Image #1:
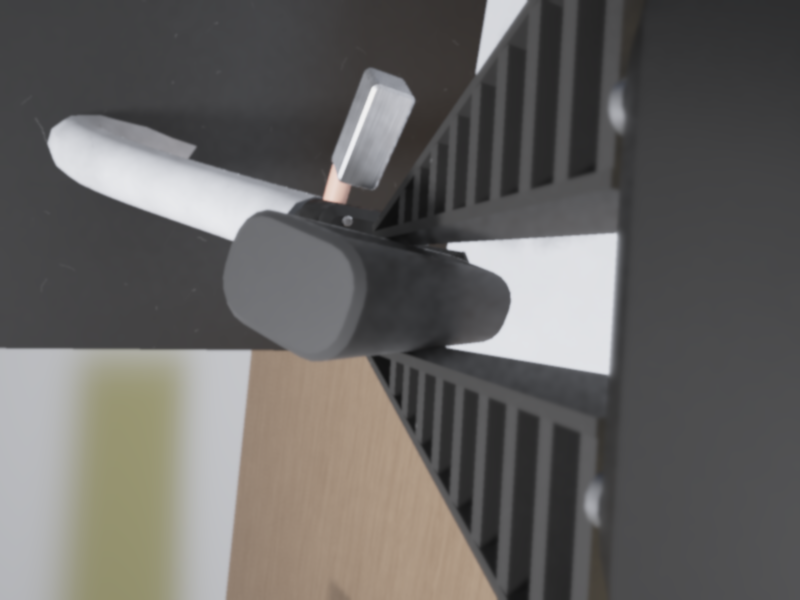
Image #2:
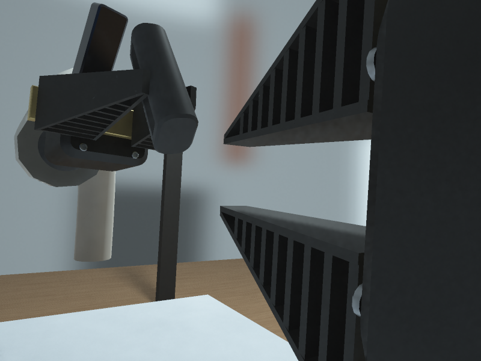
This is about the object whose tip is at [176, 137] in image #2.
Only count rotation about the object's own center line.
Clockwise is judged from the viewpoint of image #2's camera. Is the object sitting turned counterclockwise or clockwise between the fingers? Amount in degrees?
19° counterclockwise

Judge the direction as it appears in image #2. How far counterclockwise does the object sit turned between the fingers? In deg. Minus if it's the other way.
19

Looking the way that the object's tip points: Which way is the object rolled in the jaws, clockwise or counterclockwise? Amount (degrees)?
19° clockwise
